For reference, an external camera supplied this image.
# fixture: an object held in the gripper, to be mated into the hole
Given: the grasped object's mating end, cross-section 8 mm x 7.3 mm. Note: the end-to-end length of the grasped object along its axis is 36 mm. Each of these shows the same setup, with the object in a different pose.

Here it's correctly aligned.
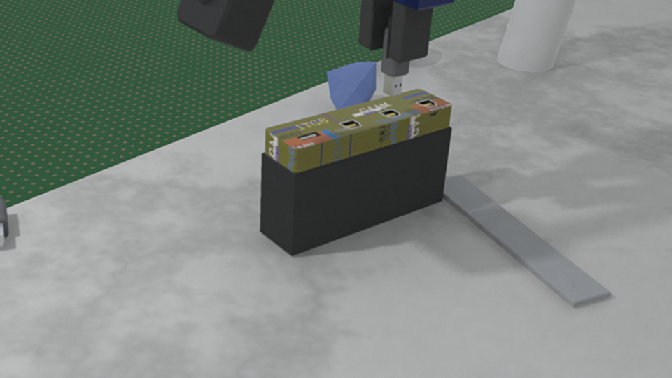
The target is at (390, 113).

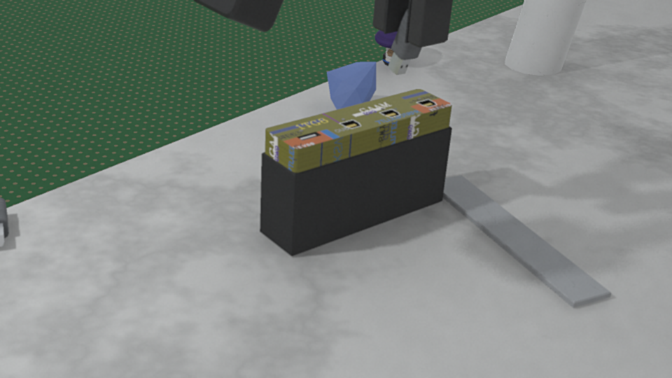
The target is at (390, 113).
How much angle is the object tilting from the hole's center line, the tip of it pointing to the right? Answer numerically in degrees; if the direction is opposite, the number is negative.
-13.7
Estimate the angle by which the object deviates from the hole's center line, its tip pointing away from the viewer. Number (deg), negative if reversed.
14.5
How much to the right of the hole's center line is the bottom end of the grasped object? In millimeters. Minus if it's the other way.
1
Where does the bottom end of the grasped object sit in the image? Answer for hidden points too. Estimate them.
(397, 70)
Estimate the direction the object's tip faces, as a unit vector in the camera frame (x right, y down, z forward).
[-0.27, 0.69, 0.67]

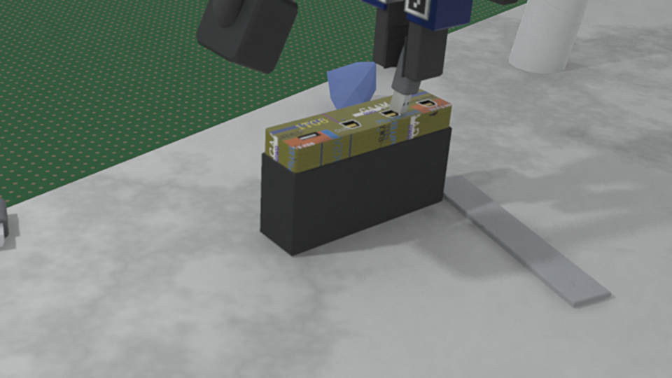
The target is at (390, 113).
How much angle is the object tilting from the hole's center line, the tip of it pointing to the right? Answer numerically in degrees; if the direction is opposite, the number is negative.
-10.2
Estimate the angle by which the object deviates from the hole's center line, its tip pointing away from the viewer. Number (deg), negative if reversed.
-2.3
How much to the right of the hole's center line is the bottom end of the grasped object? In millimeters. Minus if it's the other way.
4
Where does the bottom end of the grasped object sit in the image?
(398, 110)
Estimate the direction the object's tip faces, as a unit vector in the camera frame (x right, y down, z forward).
[-0.24, 0.86, 0.44]

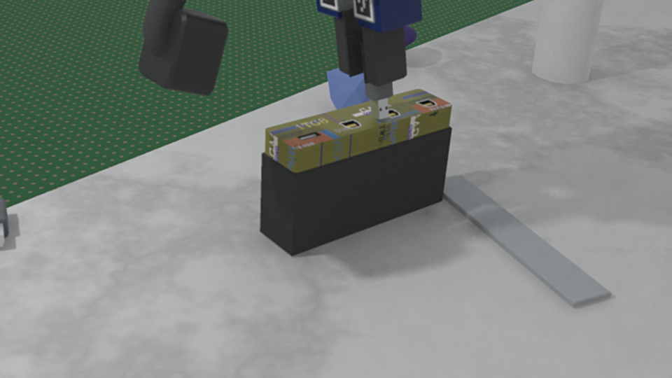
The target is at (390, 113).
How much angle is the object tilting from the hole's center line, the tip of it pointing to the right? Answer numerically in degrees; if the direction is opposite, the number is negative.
9.0
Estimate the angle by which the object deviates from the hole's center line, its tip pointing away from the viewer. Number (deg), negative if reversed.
-0.6
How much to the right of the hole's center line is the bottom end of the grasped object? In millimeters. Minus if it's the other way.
-5
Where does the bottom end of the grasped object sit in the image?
(381, 116)
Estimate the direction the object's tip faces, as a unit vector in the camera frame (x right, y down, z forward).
[0.10, 0.89, 0.45]

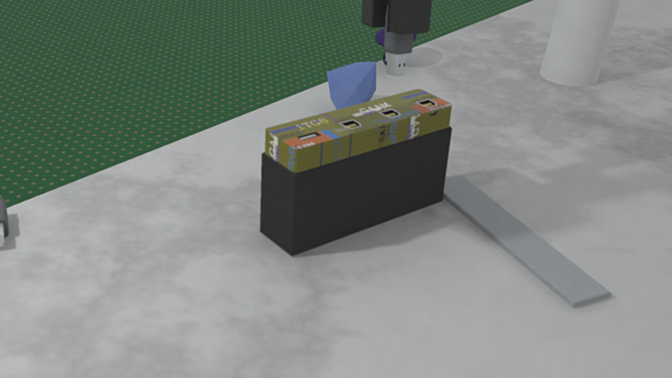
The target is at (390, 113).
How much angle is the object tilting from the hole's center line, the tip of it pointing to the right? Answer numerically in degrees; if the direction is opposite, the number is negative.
1.8
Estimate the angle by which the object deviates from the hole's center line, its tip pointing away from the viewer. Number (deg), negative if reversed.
-8.7
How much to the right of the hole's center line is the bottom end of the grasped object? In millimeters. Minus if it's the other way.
1
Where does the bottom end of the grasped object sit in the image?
(396, 74)
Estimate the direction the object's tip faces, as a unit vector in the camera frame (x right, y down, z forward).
[-0.04, 0.94, 0.34]

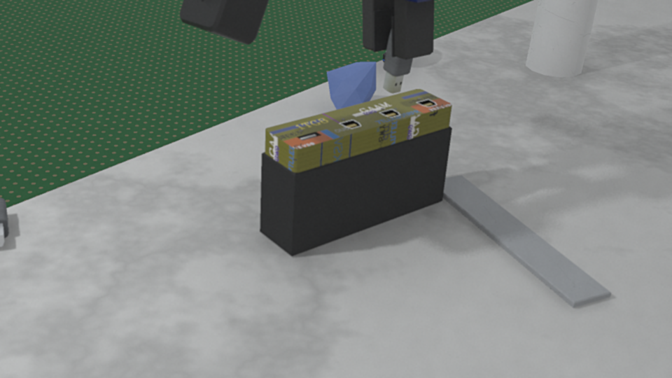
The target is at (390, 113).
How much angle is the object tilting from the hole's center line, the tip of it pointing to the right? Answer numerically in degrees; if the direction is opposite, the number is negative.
-5.5
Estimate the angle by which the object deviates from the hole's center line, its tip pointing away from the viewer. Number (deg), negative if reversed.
6.2
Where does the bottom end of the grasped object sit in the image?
(392, 89)
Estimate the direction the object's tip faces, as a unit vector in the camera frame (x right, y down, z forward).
[-0.15, 0.81, 0.57]

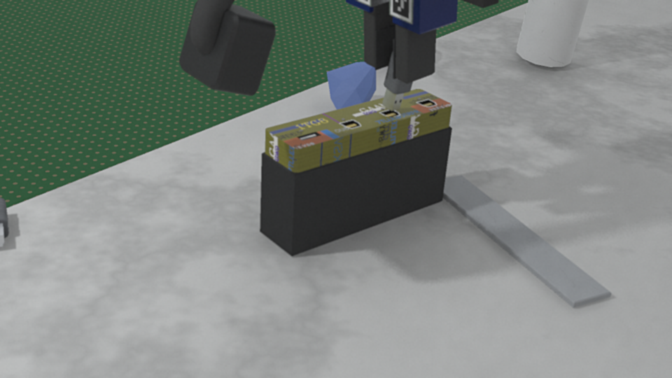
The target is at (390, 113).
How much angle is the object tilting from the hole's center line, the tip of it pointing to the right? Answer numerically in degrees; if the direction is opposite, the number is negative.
-8.9
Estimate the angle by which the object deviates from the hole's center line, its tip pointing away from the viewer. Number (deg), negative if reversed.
6.2
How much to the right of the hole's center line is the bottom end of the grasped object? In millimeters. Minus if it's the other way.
0
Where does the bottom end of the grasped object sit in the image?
(391, 107)
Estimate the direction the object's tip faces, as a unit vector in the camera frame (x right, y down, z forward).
[-0.20, 0.80, 0.57]

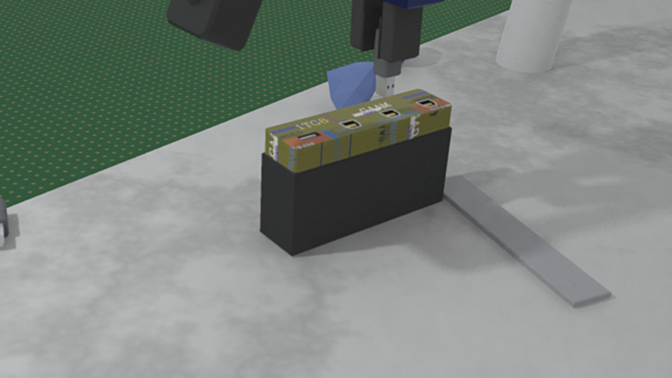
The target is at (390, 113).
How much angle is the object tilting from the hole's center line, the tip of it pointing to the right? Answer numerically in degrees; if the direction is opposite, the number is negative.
1.2
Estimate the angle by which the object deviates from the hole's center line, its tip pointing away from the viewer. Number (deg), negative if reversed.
-1.3
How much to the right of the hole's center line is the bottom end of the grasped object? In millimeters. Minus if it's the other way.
-4
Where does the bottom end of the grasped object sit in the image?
(385, 94)
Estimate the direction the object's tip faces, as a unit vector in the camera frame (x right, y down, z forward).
[-0.04, 0.89, 0.45]
